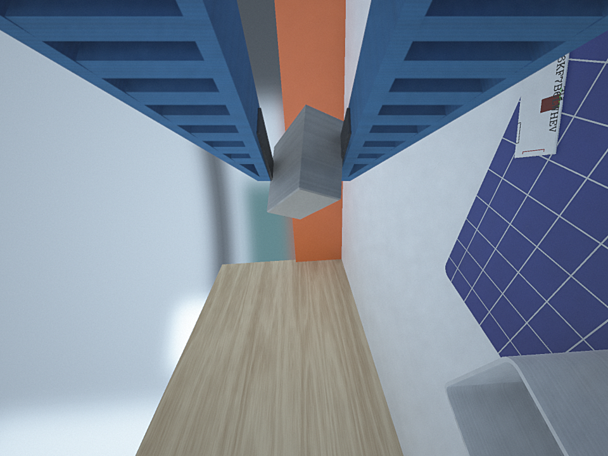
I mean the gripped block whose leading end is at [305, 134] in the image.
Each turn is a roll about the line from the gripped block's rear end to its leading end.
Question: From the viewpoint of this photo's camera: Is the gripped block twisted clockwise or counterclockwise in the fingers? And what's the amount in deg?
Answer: Clockwise, 27°
